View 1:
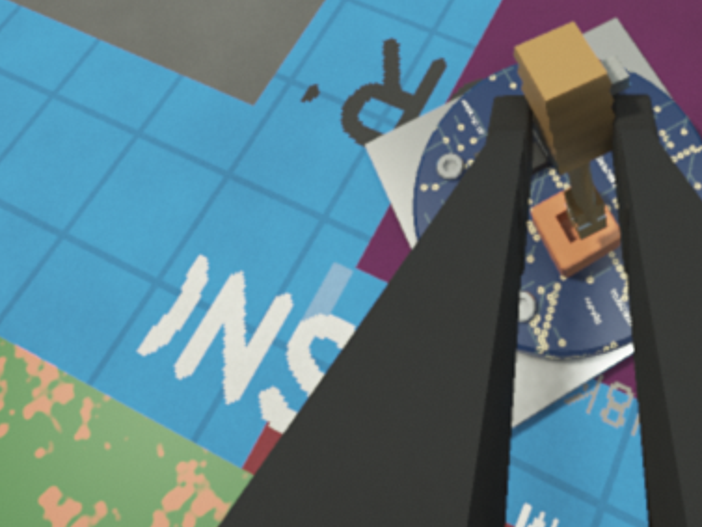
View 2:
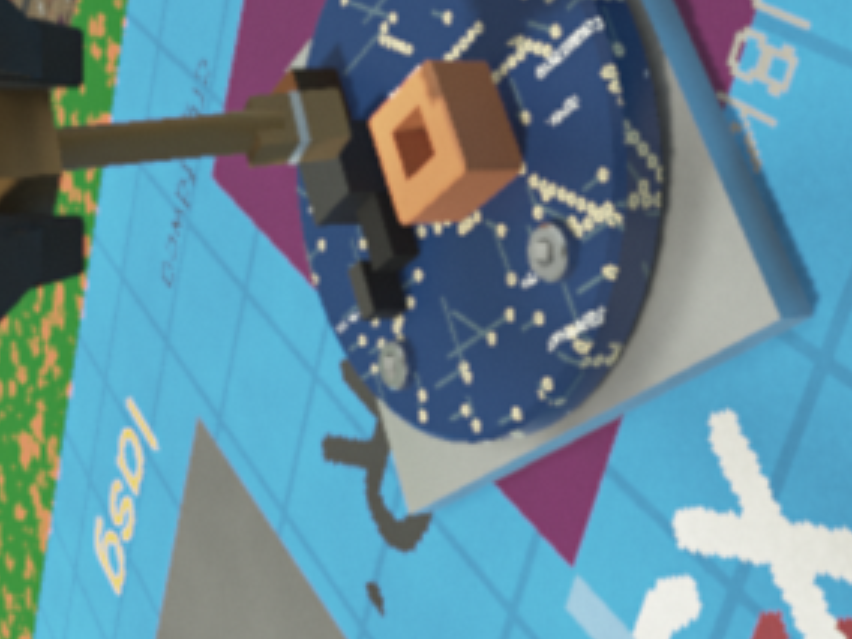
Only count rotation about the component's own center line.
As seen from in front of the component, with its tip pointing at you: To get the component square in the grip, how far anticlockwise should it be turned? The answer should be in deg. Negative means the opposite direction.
25.3

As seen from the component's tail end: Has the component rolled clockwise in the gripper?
No

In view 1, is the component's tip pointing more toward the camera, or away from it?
Away
